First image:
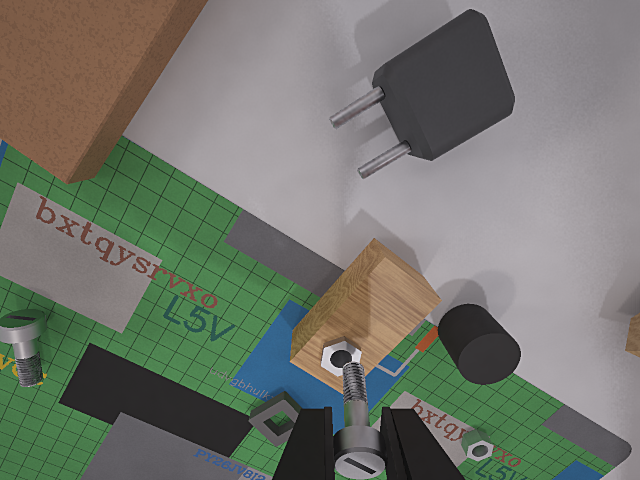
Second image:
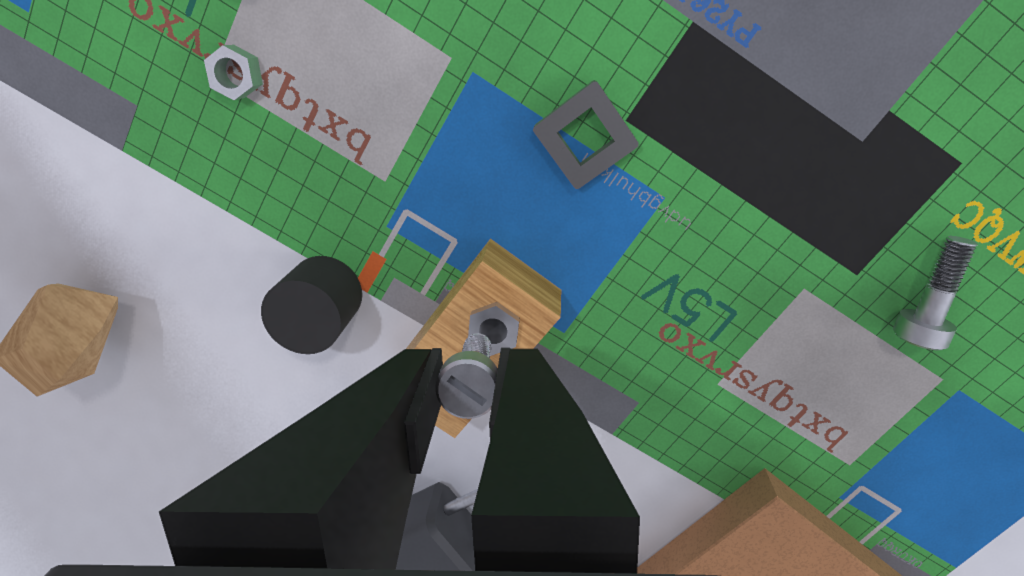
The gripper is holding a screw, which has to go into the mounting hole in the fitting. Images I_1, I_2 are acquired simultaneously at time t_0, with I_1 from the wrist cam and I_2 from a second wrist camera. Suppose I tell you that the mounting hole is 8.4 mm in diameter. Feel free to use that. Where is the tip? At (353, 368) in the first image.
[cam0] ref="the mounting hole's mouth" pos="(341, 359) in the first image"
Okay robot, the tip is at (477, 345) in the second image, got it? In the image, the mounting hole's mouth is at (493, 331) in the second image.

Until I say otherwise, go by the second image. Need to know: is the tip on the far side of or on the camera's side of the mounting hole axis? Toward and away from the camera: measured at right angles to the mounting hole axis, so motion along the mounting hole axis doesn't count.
far side
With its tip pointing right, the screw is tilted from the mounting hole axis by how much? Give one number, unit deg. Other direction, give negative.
-1
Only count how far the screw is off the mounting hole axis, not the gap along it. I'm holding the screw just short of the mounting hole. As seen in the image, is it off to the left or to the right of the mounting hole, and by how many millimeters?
To the left, 3.2 mm
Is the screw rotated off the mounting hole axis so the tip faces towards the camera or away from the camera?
away
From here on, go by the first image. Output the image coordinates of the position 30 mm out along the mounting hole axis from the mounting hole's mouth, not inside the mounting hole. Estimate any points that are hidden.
(350, 428)
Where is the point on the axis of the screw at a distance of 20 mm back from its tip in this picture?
(357, 422)
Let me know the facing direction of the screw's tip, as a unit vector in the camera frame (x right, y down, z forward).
[0.03, -0.47, 0.88]
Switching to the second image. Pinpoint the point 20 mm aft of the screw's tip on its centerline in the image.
(471, 371)
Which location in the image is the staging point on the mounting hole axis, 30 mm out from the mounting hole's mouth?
(480, 384)
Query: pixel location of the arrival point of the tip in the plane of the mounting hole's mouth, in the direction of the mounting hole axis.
(480, 335)
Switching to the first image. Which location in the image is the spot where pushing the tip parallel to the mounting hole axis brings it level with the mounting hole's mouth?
(350, 356)
